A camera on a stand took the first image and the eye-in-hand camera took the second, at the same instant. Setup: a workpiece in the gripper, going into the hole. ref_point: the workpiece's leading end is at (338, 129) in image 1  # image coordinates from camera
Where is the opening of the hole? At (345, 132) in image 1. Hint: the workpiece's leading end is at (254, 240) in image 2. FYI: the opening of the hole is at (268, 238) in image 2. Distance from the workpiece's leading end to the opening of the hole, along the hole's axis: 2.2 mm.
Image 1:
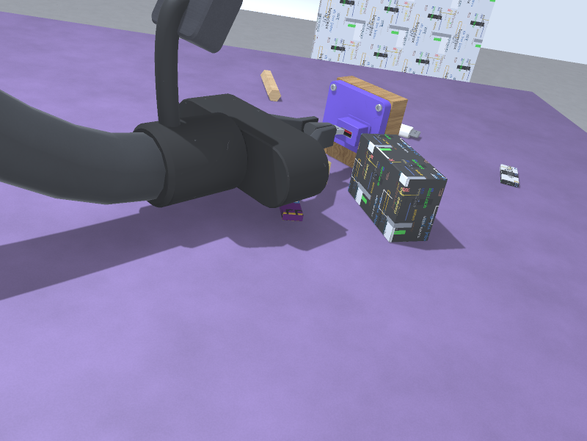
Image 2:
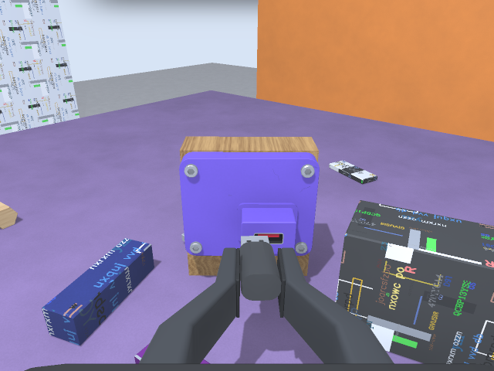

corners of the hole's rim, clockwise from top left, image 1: (341, 127), (352, 132), (350, 138), (340, 132)
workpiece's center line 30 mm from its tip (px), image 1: (317, 129)
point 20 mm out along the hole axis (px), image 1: (330, 136)
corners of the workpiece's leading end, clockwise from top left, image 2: (240, 235), (267, 235), (267, 244), (240, 245)
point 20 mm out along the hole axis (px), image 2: (271, 266)
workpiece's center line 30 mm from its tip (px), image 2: (259, 274)
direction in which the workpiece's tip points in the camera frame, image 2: [-0.04, -0.29, 0.96]
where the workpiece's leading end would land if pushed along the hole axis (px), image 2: (254, 237)
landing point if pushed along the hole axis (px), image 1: (340, 129)

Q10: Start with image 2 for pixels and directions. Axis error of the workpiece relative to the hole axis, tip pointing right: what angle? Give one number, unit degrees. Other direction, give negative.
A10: -2.8

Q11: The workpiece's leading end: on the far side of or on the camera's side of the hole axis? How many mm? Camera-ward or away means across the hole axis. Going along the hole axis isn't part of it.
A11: camera's side, 1.1 mm

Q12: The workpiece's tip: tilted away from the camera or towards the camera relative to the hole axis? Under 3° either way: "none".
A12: away
